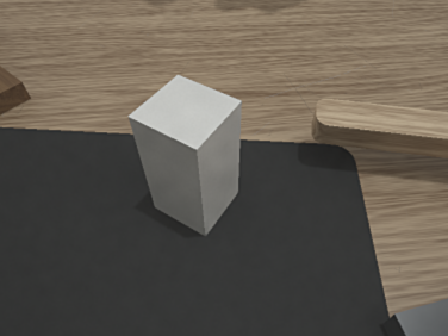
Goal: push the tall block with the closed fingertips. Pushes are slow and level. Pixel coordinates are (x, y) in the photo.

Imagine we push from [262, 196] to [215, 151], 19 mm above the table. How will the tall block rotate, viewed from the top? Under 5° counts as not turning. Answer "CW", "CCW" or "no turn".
CCW
